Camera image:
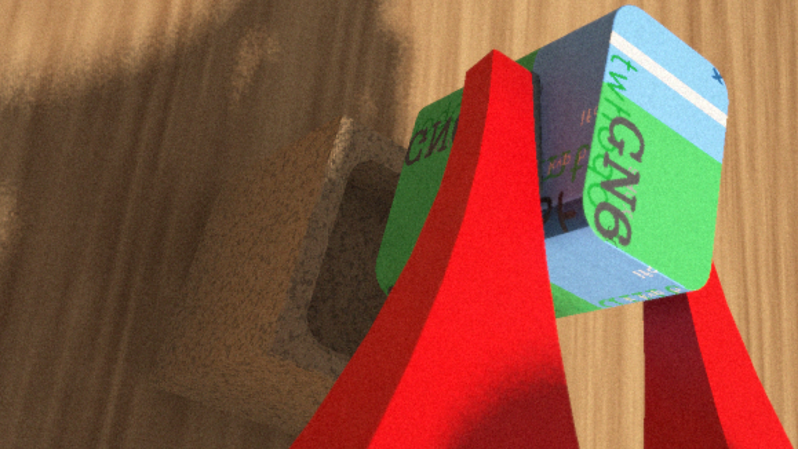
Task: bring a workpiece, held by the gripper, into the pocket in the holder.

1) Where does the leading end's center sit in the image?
[454, 217]
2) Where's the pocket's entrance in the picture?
[391, 265]
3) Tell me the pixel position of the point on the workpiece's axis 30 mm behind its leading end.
[601, 165]
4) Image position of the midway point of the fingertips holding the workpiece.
[585, 124]
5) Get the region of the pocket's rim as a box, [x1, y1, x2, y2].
[303, 148, 465, 384]
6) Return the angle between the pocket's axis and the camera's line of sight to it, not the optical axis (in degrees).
35°
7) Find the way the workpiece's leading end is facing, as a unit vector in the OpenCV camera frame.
[-0.64, 0.24, 0.72]
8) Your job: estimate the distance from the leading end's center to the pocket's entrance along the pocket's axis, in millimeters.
19.2 mm
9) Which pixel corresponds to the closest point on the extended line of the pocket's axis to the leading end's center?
[464, 241]
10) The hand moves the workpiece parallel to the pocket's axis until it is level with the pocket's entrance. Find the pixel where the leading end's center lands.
[382, 243]
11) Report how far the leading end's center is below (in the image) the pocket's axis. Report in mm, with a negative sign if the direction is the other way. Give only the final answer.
-3.7
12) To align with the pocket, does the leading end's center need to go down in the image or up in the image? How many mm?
down, 3.7 mm
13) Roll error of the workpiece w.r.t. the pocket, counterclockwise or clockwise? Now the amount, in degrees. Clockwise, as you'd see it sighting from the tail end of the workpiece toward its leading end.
0°
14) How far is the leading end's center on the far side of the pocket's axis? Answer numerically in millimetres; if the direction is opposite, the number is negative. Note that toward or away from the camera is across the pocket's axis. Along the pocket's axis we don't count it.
-0.2
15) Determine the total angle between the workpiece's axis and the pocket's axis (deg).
0°
